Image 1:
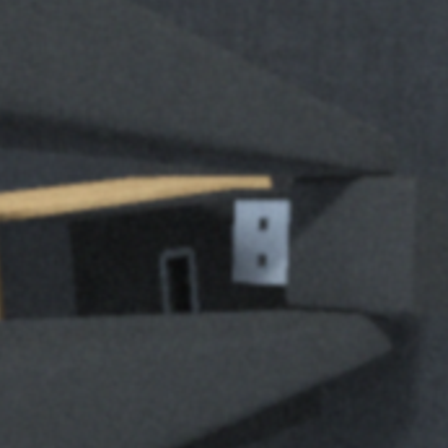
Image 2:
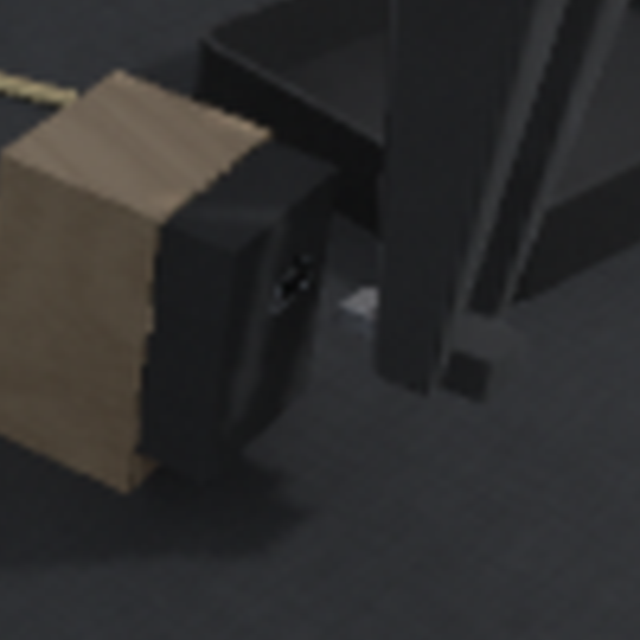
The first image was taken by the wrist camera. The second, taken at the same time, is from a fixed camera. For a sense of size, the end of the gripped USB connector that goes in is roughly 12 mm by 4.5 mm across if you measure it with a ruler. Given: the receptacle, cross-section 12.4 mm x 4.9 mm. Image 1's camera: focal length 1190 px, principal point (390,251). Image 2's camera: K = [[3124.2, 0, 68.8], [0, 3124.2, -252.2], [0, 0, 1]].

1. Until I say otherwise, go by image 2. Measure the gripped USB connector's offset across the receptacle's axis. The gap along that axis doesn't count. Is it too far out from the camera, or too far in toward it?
Too far out from the camera, 9.3 mm.

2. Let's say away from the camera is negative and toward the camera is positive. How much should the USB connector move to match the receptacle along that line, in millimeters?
+9.3 mm

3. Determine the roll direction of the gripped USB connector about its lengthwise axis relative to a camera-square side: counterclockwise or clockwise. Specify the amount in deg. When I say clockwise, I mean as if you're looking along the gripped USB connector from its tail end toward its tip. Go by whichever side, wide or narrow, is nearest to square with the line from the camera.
Unclear from this view: probably between 14° clockwise and 33° counterclockwise. A closer look or another angle would help.
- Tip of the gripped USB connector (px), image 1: (243,241)
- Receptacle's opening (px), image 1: (180,297)
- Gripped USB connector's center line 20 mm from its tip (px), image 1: (351,244)
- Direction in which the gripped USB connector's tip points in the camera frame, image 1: [-0.82, -0.03, 0.57]
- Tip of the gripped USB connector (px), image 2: (351,304)
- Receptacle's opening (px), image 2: (292,283)
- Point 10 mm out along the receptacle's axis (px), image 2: (338,302)
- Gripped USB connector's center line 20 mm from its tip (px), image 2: (443,343)
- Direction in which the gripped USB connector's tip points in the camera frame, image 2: [-0.84, -0.28, 0.47]
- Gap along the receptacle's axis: 9.2 mm
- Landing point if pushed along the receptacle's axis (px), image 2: (309,287)
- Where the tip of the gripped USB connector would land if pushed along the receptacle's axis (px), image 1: (198,240)

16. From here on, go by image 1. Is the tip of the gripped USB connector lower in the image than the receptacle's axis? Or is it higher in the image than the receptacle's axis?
Higher

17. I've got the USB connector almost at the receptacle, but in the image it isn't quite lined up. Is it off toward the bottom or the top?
top

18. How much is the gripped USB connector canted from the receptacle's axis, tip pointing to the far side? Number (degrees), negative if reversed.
0
